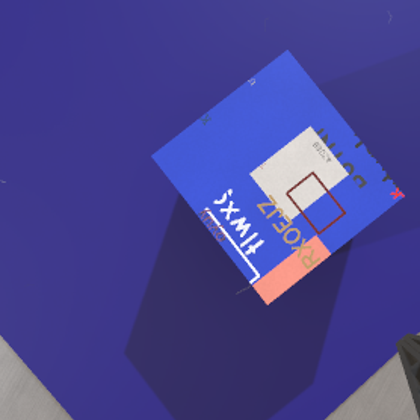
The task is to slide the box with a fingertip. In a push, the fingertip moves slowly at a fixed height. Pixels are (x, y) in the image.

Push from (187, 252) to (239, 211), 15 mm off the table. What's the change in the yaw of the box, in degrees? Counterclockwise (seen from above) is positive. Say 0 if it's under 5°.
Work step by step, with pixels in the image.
In the image, it goes mostly right.
The center of mass is at (275, 182).
The push's line passes through the center of mass.
Pushing right, through the center of mass, slides it with almost no turn.
Answer: 0
